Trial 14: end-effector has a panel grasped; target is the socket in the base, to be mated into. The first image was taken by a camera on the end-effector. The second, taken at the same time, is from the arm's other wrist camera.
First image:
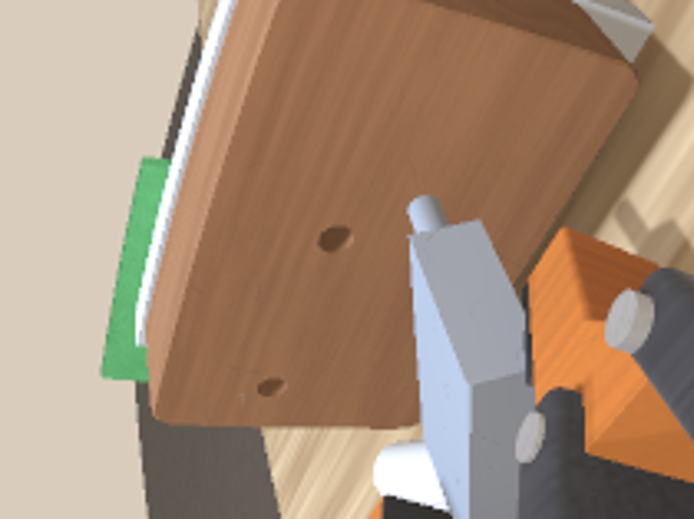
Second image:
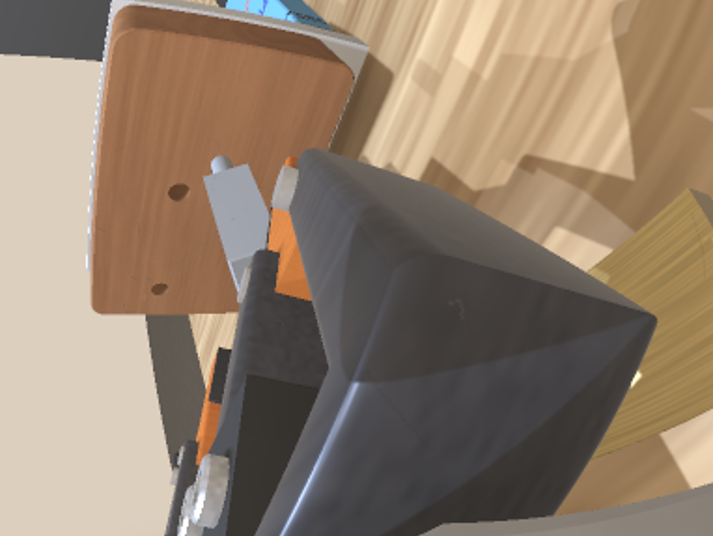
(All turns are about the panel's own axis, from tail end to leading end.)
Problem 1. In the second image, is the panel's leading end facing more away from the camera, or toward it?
away

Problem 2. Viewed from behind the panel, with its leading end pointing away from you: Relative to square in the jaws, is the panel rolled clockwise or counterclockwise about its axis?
counterclockwise

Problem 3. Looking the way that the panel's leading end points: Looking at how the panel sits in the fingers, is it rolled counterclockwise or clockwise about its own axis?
counterclockwise

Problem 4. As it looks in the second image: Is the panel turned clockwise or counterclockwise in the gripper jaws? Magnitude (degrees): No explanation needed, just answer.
counterclockwise, 26 degrees
